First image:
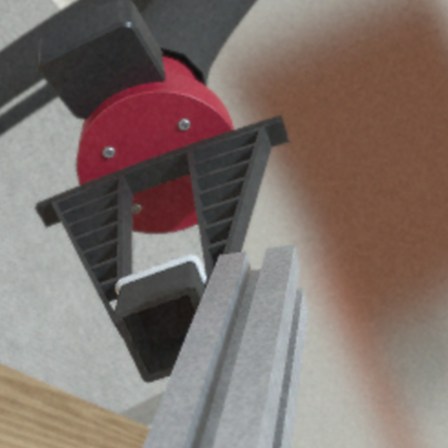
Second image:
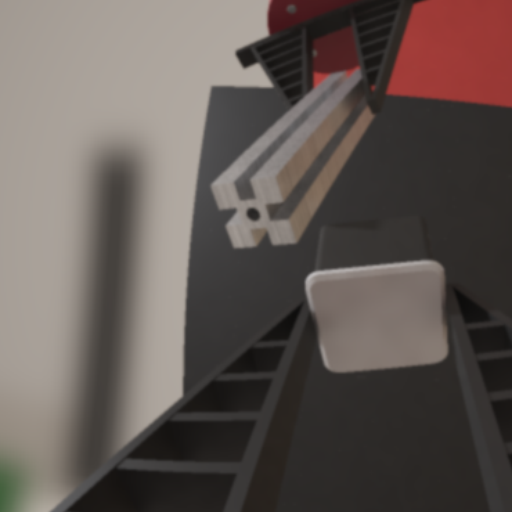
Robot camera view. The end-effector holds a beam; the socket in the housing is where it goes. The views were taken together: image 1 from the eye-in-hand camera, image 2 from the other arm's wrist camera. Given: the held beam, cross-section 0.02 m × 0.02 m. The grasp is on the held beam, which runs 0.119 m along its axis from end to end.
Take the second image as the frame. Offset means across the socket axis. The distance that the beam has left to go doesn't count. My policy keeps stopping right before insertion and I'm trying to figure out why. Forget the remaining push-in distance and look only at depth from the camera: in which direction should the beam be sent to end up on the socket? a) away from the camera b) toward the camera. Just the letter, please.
a

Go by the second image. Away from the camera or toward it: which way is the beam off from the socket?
toward

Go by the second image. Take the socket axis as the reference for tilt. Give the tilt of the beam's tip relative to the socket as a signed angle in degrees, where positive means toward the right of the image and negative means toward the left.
-12°

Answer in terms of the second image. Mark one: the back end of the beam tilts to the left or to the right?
right

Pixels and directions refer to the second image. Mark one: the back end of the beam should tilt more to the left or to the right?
left

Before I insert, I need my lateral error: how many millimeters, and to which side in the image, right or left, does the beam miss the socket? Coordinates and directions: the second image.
34.3 mm, left

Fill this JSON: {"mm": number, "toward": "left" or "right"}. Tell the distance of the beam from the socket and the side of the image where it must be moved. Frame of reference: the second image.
{"mm": 34.3, "toward": "right"}

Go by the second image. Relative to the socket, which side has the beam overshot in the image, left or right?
Left

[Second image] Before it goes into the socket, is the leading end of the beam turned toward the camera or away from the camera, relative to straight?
away
